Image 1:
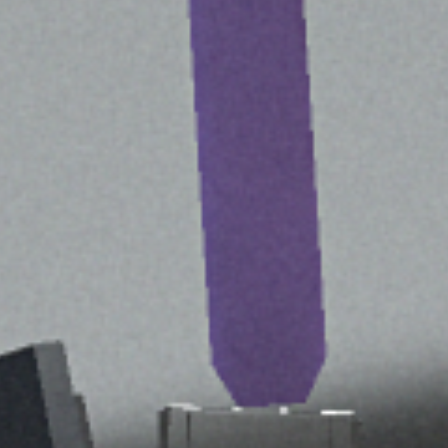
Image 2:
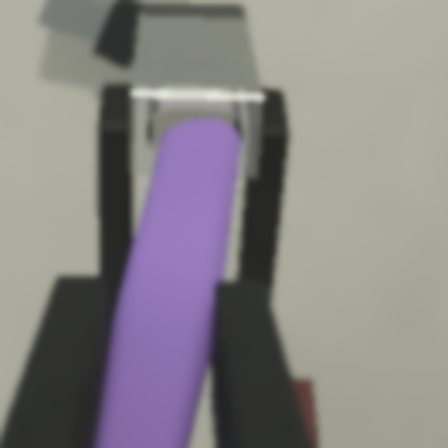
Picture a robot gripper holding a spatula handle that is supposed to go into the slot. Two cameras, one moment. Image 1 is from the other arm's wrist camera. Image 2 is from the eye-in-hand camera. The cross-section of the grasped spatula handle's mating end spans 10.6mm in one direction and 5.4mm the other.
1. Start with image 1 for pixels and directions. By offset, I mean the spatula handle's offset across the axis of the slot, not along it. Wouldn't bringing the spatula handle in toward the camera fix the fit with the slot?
Yes
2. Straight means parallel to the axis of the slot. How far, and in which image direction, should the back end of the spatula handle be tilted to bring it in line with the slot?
6° to the right
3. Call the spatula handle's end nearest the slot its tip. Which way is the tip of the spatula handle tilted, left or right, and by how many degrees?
Right, 6 degrees
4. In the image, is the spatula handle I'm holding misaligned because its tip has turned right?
Yes
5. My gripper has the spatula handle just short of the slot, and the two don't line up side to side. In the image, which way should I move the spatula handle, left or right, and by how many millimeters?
Left, 1.0 mm
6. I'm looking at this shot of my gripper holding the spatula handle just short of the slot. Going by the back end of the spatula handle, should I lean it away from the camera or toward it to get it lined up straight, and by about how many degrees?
Away from the camera, 5°
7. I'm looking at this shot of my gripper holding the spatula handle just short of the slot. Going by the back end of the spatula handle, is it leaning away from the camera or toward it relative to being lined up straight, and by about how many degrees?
Toward the camera, 5°
